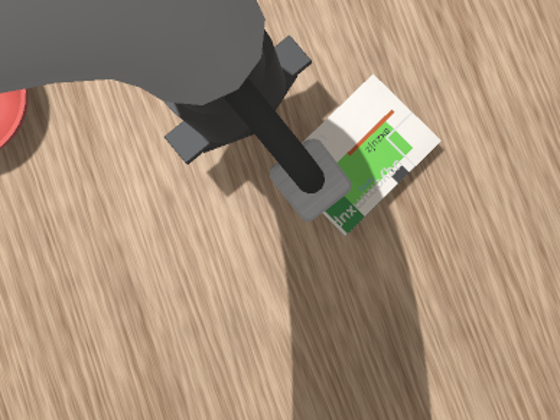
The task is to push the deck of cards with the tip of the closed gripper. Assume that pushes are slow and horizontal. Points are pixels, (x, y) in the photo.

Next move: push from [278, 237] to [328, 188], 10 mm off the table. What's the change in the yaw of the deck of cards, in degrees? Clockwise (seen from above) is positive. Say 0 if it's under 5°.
0
